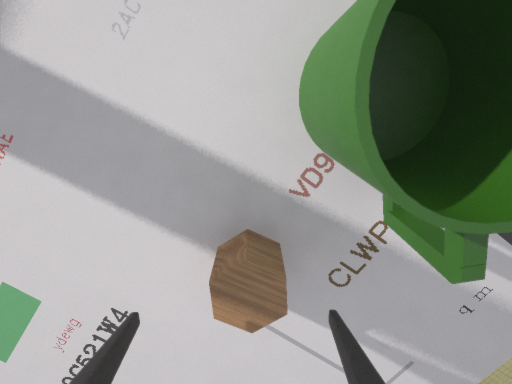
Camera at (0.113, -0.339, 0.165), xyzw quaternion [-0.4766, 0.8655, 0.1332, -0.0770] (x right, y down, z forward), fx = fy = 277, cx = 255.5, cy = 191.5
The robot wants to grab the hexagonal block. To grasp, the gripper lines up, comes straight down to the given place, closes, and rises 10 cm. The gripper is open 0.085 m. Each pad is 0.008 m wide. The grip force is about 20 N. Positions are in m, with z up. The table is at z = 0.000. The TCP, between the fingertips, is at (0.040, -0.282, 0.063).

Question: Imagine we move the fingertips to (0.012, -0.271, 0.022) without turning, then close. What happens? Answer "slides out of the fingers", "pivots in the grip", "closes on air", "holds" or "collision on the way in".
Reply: slides out of the fingers

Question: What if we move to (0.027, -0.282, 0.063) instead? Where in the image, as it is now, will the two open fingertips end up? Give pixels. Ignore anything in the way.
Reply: (158, 337) and (342, 335)

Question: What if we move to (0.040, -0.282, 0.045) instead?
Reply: (153, 291) and (319, 289)

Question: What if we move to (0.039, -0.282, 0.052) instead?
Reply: (150, 301) and (323, 299)

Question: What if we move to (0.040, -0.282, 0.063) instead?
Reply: (138, 318) and (327, 315)

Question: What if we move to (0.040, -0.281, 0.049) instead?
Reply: (148, 298) and (319, 296)

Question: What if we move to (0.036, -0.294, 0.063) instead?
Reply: (166, 312) and (356, 309)

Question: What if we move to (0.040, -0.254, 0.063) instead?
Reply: (91, 344) and (274, 342)
